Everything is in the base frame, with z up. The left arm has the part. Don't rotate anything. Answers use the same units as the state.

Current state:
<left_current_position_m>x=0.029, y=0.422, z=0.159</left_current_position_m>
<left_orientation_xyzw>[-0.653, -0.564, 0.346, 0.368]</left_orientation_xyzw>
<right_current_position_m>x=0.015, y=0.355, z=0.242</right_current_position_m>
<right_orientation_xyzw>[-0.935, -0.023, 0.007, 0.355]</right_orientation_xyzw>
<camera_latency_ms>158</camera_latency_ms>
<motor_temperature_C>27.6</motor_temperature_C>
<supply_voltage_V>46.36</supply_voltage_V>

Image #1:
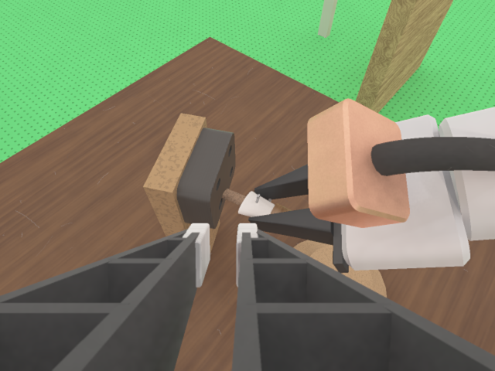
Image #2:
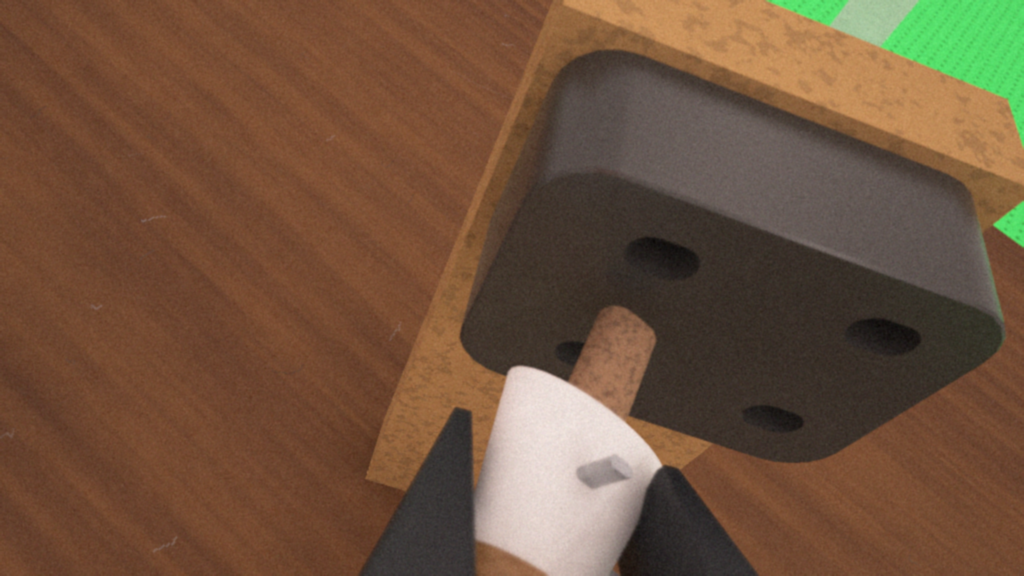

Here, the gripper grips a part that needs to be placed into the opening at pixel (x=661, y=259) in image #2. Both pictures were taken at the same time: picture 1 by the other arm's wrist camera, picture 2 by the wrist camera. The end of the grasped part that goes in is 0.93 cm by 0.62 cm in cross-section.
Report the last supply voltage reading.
46.36 V
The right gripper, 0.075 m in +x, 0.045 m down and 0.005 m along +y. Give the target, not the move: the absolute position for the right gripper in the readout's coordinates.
x=0.090, y=0.360, z=0.197
